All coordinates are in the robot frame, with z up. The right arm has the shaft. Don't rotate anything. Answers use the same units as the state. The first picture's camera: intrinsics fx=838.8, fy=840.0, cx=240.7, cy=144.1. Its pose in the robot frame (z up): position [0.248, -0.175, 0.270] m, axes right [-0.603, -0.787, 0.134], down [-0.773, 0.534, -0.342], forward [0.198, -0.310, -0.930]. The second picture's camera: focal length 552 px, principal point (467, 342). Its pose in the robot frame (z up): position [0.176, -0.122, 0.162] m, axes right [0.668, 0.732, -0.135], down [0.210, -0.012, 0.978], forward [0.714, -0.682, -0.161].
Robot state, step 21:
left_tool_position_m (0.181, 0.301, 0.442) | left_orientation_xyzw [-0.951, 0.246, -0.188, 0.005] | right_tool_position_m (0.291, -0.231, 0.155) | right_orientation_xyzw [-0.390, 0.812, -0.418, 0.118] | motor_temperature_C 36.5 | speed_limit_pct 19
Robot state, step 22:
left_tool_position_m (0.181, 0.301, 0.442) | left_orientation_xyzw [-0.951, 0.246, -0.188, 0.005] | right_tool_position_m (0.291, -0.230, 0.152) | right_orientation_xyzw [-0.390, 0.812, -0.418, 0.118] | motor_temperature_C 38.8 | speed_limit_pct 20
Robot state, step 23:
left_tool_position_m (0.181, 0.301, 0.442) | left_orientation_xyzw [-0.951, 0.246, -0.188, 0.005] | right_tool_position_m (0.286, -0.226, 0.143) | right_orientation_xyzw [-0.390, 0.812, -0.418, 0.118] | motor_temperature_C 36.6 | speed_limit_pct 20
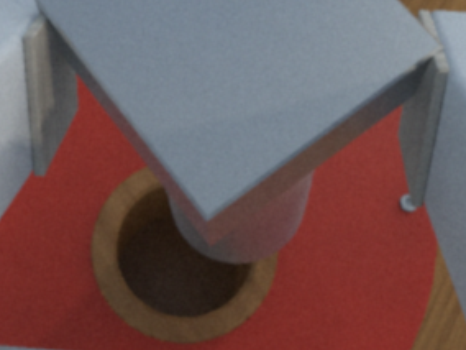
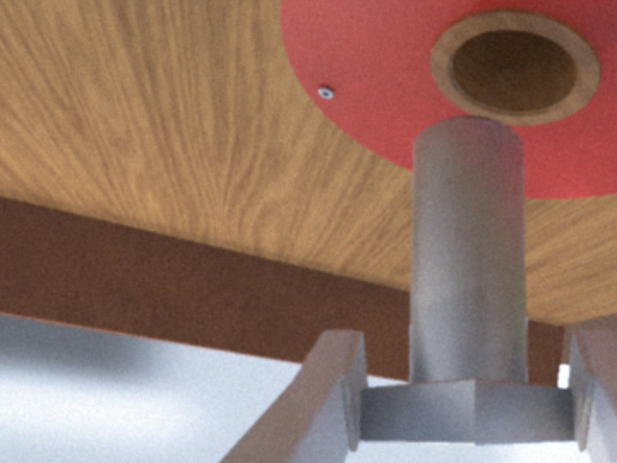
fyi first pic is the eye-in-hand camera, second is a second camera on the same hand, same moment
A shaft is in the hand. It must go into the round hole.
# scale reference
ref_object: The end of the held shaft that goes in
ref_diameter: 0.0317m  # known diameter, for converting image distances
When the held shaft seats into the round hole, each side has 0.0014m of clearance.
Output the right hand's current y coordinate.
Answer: -0.226

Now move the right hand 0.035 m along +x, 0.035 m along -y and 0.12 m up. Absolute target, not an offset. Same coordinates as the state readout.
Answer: (0.321, -0.261, 0.263)

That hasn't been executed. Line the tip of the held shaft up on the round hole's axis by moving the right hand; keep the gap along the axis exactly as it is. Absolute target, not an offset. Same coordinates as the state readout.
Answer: (0.286, -0.212, 0.143)
